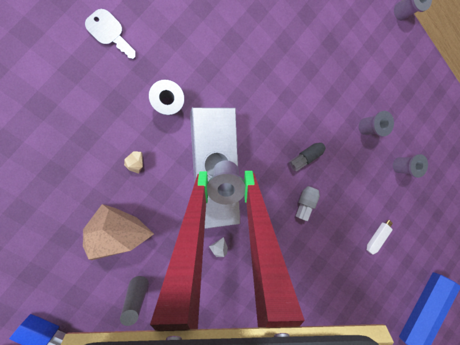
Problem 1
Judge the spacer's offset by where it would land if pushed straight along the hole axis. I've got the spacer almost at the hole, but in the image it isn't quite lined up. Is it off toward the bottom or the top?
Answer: bottom

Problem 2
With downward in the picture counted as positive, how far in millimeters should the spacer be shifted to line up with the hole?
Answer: -4.3 mm

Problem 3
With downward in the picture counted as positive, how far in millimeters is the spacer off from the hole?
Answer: +4.3 mm

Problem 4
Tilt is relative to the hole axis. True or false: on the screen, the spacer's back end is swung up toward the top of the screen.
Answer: False

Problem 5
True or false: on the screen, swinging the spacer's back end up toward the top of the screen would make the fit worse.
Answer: False

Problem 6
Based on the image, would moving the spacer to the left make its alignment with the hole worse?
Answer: No

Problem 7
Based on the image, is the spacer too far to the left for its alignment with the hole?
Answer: No

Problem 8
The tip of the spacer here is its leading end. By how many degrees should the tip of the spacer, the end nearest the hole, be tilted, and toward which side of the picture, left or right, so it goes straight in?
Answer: 11° to the left
